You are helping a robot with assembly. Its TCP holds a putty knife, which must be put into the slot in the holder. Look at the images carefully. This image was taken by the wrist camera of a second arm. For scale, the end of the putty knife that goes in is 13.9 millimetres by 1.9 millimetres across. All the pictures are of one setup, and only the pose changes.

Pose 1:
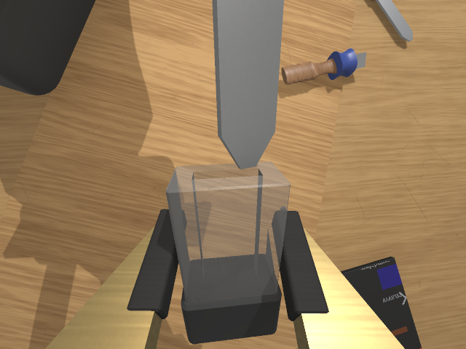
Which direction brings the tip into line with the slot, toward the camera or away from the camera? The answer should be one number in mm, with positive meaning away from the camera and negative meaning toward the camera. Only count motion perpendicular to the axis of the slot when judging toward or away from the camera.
-0.5

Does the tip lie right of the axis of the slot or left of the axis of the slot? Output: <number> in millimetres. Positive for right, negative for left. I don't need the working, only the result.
4.9

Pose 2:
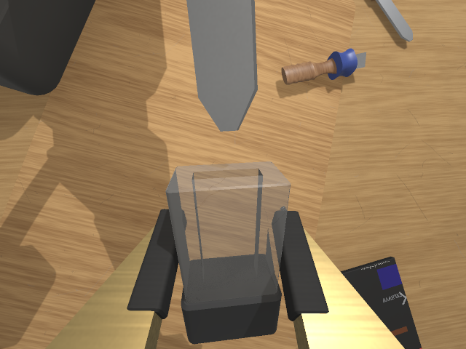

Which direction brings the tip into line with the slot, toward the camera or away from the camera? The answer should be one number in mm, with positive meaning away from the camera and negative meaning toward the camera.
-2.9

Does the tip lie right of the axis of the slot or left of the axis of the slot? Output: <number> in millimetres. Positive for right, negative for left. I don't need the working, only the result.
0.7
